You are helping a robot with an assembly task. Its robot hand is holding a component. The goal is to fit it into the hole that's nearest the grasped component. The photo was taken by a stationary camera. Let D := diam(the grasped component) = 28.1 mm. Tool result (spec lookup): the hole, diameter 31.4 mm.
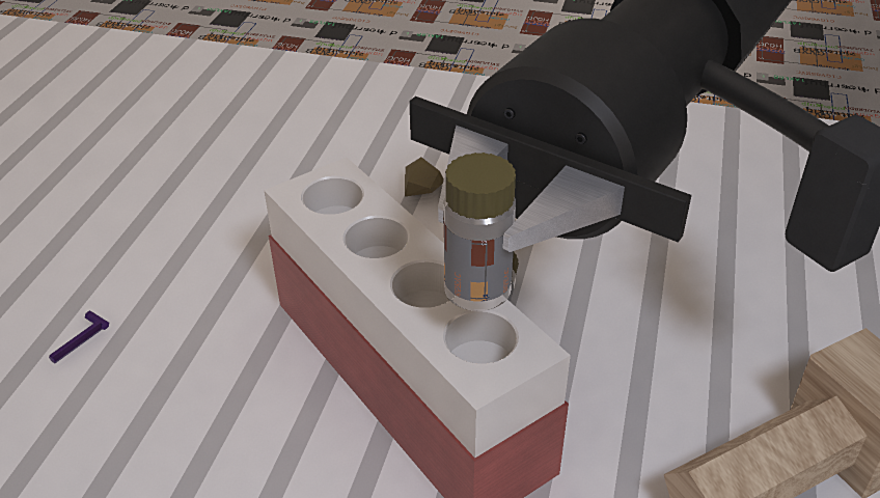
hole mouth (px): (480, 335)
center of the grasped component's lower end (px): (477, 291)
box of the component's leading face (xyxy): [449, 271, 505, 310]
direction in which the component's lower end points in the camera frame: [0.01, 0.76, 0.65]
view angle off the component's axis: 47°
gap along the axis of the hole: 0.0259 m
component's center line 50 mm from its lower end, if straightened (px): (479, 196)
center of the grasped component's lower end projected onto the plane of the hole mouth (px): (476, 333)
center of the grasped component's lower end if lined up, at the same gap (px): (482, 292)
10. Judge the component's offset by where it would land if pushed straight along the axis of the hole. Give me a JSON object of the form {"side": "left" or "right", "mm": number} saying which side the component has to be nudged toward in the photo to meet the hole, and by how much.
{"side": "right", "mm": 2.0}
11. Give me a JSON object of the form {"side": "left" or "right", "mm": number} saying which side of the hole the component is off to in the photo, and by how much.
{"side": "left", "mm": 2.0}
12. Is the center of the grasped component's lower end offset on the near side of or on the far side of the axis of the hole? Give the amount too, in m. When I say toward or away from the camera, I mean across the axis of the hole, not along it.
far side, 0.0010 m
